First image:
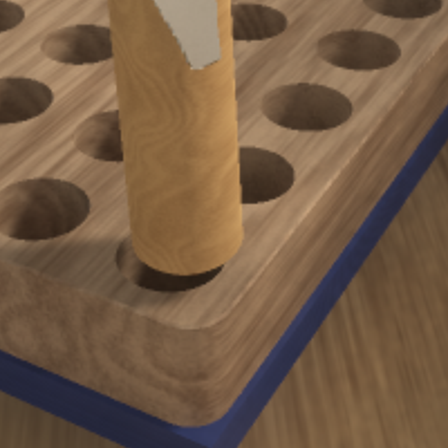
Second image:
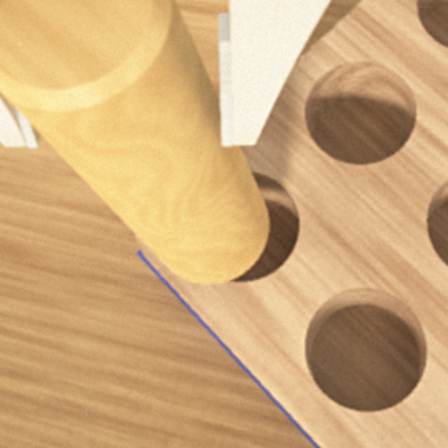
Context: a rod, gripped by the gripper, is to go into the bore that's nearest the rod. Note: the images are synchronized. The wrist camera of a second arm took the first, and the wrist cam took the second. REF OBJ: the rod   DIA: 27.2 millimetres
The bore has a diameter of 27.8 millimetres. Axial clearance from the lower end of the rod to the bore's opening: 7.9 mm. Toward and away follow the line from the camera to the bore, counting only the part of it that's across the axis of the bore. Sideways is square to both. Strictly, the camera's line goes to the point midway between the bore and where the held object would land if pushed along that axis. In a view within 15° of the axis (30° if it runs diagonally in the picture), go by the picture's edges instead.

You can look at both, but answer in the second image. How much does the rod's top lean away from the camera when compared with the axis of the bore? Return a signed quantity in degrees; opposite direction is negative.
4
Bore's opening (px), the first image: [170, 255]
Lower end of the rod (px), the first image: [187, 242]
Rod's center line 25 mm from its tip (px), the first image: [181, 159]
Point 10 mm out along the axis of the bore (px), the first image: [170, 222]
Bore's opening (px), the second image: [242, 225]
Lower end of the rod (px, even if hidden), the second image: [212, 229]
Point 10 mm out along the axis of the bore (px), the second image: [237, 215]
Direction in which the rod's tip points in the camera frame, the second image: [0.17, 0.39, 0.90]
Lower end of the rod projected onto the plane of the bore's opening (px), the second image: [218, 236]
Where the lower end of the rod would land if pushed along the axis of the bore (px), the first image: [187, 268]
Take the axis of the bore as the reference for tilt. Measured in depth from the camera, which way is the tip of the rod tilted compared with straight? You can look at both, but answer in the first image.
Away from the camera
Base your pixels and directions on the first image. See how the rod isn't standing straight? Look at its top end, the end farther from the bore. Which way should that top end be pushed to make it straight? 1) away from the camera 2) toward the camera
1
